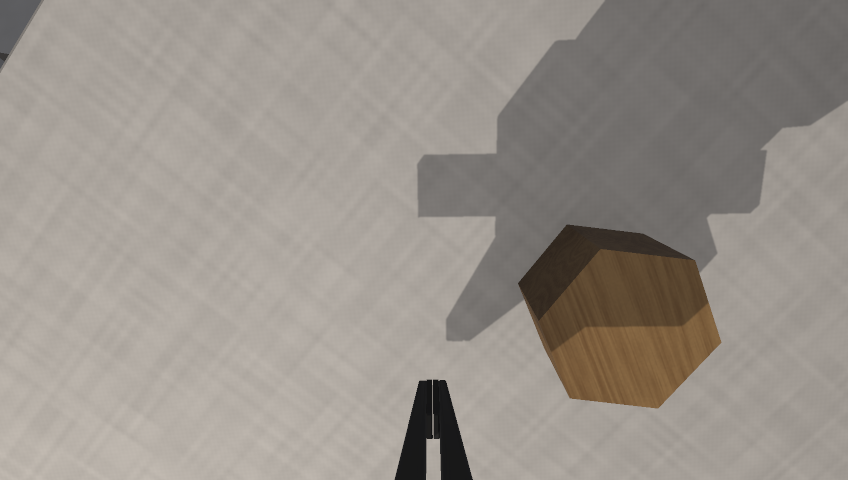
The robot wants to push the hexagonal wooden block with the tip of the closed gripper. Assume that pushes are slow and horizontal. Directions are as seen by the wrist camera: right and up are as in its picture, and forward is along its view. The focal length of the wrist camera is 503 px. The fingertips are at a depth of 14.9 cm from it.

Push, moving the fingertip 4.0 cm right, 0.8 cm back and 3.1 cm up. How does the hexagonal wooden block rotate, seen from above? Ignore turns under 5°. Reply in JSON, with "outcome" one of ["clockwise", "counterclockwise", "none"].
{"outcome": "clockwise"}

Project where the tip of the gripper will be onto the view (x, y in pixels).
[575, 288]

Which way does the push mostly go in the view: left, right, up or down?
right

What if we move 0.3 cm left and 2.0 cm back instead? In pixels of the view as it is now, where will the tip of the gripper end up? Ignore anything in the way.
[421, 413]

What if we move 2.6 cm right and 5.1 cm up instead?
[520, 217]

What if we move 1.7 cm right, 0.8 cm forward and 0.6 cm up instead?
[487, 364]

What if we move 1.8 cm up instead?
[432, 330]

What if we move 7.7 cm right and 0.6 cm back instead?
[705, 396]
